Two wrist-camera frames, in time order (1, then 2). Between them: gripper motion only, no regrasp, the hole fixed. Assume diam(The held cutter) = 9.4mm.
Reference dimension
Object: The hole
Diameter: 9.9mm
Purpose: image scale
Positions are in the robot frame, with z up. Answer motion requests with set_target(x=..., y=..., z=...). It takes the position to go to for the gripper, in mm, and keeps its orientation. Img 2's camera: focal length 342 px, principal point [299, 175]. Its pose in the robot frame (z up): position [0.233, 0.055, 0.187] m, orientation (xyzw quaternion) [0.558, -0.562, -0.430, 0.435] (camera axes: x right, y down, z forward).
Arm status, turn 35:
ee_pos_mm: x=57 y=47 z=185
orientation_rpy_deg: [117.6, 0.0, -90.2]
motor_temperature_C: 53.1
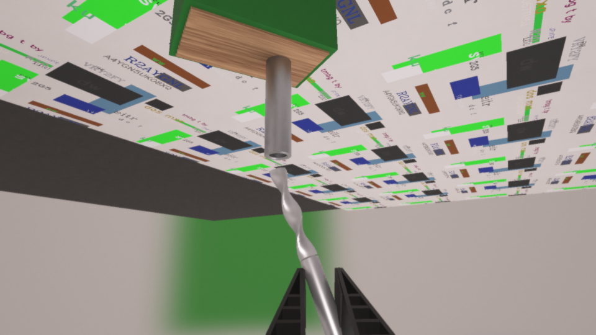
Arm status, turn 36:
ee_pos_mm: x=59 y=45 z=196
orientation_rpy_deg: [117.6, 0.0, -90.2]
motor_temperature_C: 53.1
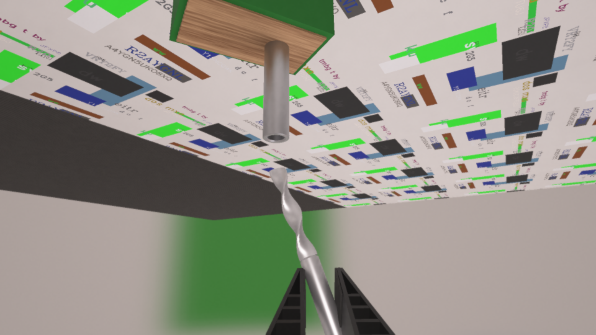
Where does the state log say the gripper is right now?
x=59 y=45 z=196
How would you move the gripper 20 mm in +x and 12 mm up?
set_target(x=79, y=45, z=208)
